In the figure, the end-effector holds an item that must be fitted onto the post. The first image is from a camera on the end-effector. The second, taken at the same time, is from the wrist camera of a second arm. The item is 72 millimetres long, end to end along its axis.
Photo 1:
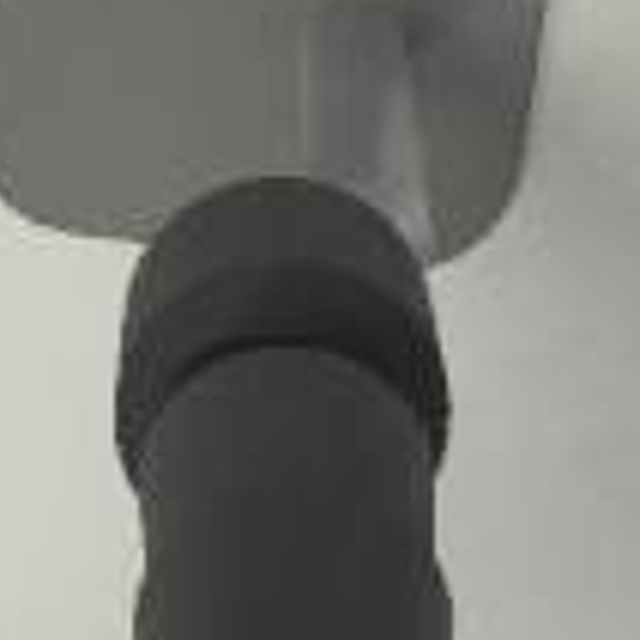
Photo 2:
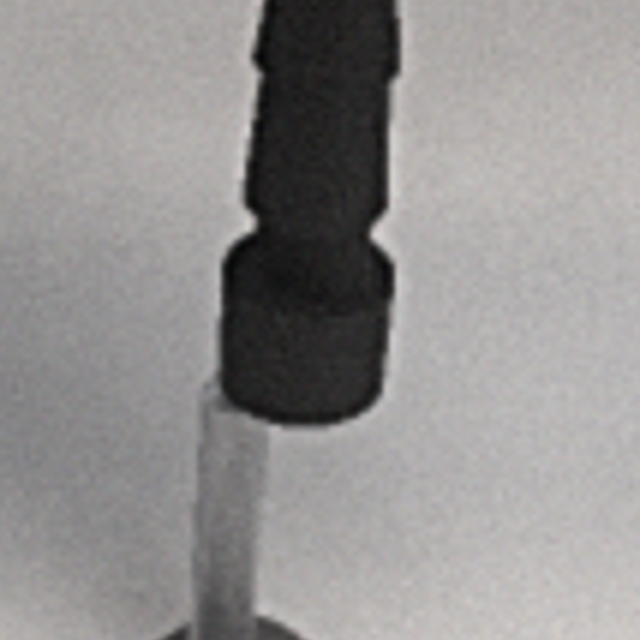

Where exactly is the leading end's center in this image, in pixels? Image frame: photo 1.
[278, 323]
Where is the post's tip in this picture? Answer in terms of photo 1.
[368, 254]
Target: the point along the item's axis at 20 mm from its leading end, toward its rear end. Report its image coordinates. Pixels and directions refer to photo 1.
[284, 443]
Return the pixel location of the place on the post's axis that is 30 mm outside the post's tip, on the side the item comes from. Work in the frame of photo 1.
[380, 420]
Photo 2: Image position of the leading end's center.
[300, 379]
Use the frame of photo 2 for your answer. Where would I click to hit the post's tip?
[238, 379]
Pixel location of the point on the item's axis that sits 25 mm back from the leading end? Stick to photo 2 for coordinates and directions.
[314, 206]
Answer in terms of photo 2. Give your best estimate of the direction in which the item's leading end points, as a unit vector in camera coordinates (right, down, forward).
[-0.03, 0.73, 0.69]
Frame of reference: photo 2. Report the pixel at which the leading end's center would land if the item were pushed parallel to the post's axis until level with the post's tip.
[299, 382]
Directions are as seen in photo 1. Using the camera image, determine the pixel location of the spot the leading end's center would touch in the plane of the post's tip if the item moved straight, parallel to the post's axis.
[278, 320]
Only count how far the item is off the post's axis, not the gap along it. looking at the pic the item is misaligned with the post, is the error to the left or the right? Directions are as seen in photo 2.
to the right
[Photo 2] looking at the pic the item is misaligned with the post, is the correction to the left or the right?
to the left
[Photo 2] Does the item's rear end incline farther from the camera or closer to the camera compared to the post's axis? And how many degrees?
2° farther
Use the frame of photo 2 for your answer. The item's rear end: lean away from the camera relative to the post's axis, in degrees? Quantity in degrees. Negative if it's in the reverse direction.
+2
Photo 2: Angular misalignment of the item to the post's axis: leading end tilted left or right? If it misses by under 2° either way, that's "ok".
ok
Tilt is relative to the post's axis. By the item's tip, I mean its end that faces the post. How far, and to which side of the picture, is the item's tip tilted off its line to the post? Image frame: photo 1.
2° to the left
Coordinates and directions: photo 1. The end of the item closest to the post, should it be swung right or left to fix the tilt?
It should be swung right.
